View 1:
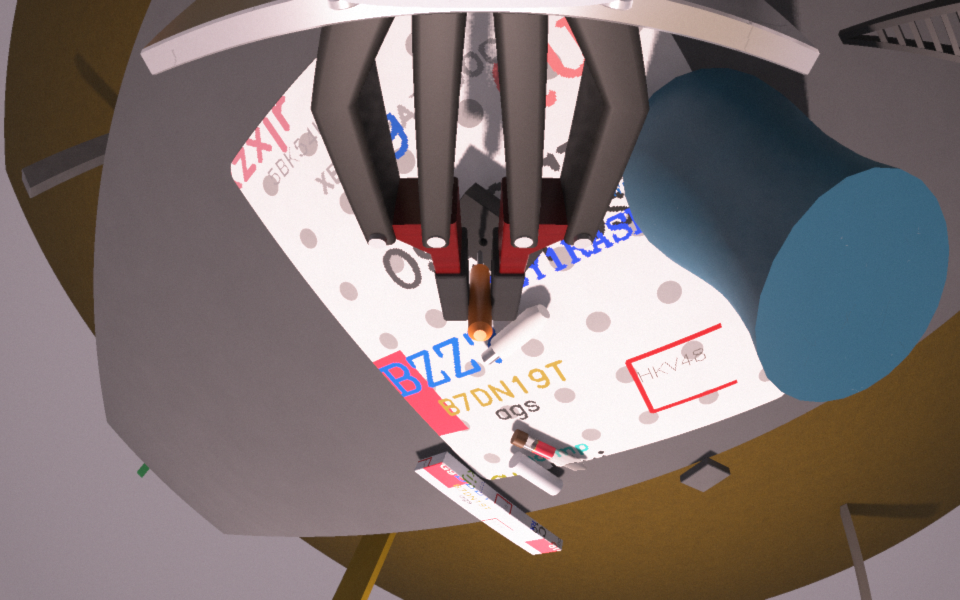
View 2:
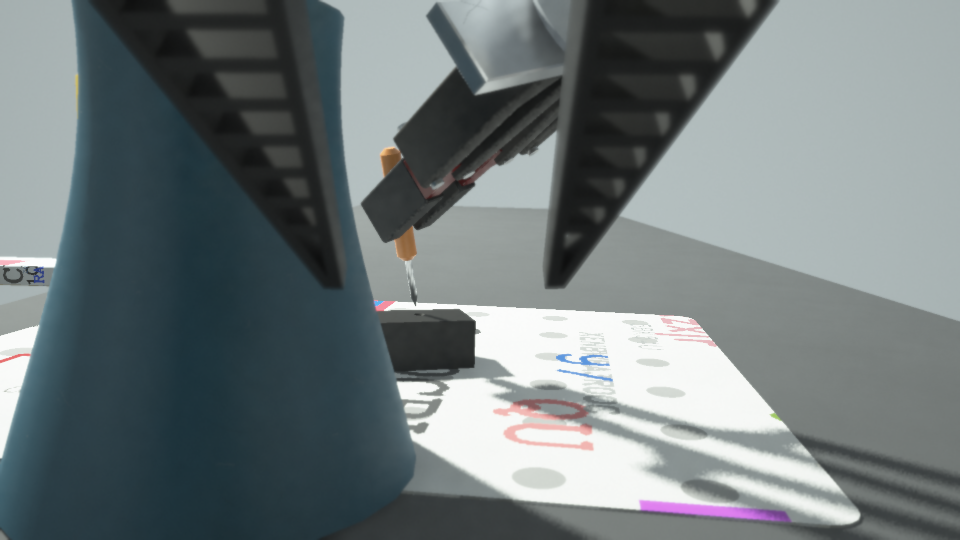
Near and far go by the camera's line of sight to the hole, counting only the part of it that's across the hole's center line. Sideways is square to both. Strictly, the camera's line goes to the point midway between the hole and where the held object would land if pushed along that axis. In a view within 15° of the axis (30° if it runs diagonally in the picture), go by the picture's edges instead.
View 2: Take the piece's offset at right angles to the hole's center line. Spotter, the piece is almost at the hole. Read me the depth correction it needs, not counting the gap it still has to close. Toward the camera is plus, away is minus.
+3 mm
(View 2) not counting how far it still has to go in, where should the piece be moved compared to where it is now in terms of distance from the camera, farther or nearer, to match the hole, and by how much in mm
nearer, 3 mm
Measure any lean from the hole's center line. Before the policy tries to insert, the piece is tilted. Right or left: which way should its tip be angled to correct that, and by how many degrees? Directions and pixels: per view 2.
Left, 10 degrees
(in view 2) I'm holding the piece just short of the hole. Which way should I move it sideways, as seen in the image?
Right.
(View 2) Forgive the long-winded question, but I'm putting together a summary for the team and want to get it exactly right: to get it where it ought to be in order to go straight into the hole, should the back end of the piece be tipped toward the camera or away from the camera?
Away
